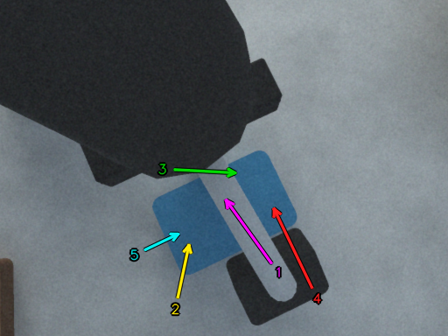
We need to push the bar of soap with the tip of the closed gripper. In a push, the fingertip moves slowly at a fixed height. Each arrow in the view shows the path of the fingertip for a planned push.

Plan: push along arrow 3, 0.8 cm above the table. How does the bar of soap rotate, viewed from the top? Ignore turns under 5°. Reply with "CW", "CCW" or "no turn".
CW

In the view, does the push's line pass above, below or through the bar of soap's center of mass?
Above it

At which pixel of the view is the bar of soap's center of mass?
(224, 212)

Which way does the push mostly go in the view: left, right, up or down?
right

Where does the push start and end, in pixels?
From (174, 169) to (235, 172)
